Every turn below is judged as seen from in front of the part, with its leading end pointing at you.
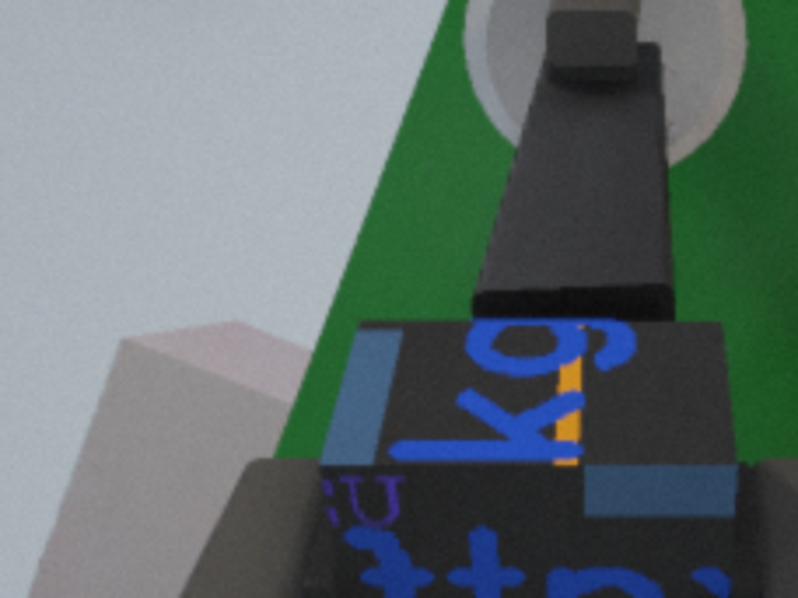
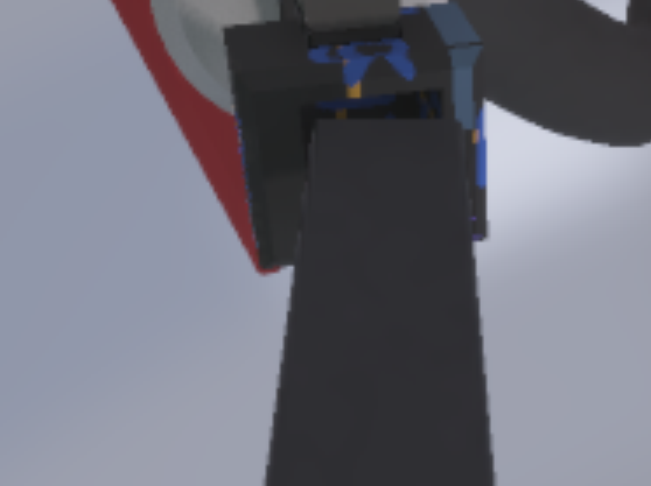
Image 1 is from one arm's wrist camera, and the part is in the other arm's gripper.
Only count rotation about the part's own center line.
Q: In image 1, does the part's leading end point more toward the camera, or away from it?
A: toward

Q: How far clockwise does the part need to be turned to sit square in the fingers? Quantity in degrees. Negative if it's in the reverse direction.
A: 3
